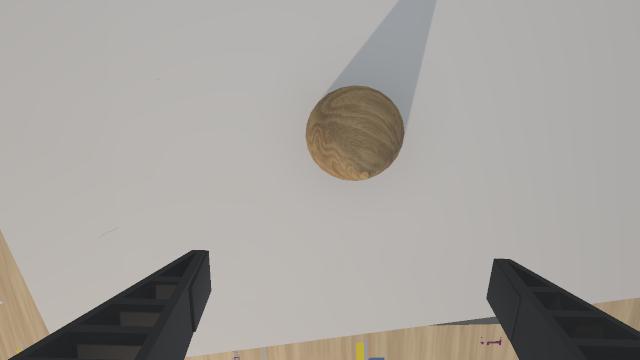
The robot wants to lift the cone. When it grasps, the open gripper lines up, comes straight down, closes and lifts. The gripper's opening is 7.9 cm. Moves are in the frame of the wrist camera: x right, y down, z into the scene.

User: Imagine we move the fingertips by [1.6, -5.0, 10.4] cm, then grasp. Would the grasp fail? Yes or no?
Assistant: Yes

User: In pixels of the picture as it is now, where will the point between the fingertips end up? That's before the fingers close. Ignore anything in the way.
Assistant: [368, 133]

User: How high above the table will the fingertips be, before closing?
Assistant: 4.6 cm
